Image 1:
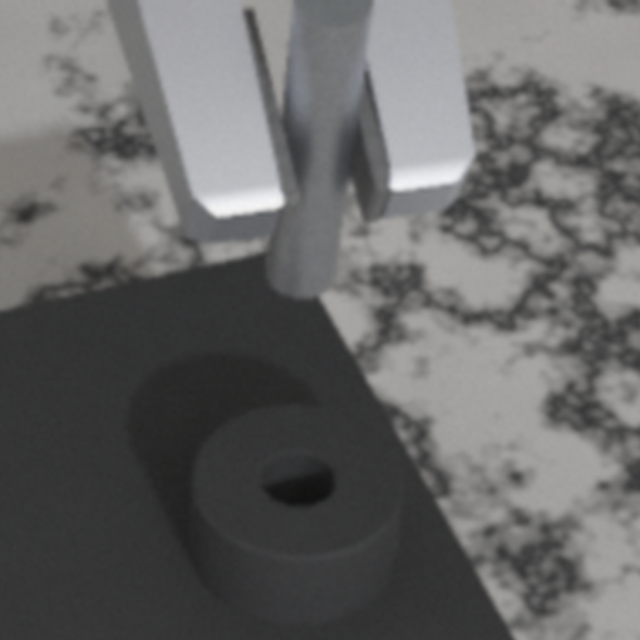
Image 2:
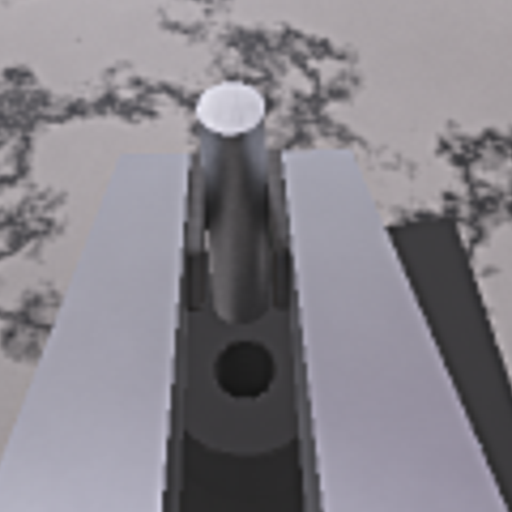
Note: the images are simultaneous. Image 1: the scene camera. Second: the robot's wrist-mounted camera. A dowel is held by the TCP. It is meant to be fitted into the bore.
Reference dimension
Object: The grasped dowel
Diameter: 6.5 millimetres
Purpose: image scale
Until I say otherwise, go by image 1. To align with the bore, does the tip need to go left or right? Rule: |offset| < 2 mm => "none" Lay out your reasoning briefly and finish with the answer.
Tip at [300, 273], bore at [298, 478]
Gap along the axis ≈ 22.0 mm
Pushed straight in, it lands at [286, 445]
Its miss has a component of 14.5 px left
Scale that way ≈ 10.12 px/mm
Offset = 14.5 / 10.12 = 1.4 mm
So: none

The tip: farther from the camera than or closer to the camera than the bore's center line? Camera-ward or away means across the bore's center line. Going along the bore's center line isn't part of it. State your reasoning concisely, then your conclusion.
Image 1: tip at [300, 273], bore at [298, 478]
Image 2: tip at [242, 297], bore at [244, 368]
Let g be the gap along the axis, d the offset away from image 1's camera, and s the offset to the right in image 1
s ≈ -1.4 mm
In image 1 it looks 18.4 mm out along the axis: 0.7 g + 0.72 d = 18.4
In image 2 it looks 7.0 mm out along the axis: 0.5 g - 0.82 d + 0.28 s = 7.0
Solving: g = 21.9 mm, d = 4.3 mm
So: farther
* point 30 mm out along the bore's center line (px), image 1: [320, 235]
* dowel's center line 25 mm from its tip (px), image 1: [328, 41]
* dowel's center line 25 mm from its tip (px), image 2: [232, 135]
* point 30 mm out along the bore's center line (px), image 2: [239, 214]
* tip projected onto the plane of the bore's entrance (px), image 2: [245, 406]

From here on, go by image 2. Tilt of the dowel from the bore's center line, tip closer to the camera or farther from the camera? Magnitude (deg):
closer, 2 deg
